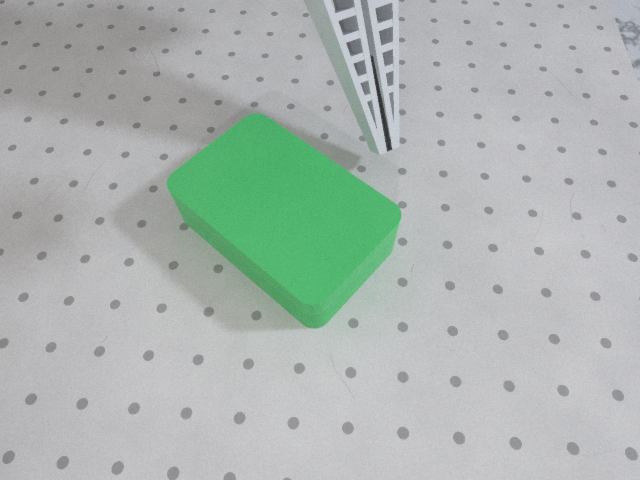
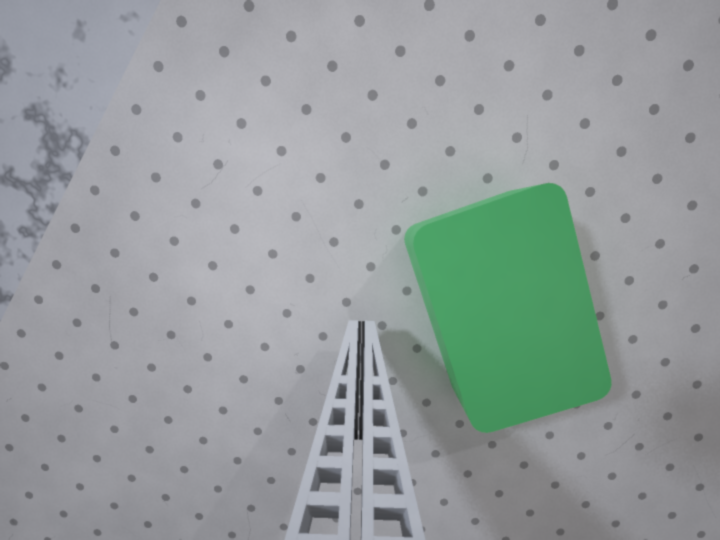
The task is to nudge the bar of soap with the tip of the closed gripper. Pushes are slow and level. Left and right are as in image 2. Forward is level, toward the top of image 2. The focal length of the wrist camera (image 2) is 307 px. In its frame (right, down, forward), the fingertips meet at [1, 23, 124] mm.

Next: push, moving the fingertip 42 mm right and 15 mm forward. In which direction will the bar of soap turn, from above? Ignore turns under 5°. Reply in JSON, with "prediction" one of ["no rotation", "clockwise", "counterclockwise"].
{"prediction": "clockwise"}

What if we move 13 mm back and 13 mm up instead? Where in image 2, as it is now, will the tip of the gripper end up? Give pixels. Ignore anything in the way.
[361, 374]

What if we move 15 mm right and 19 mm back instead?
[397, 371]

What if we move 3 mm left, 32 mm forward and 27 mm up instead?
[352, 255]

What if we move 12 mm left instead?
[332, 327]
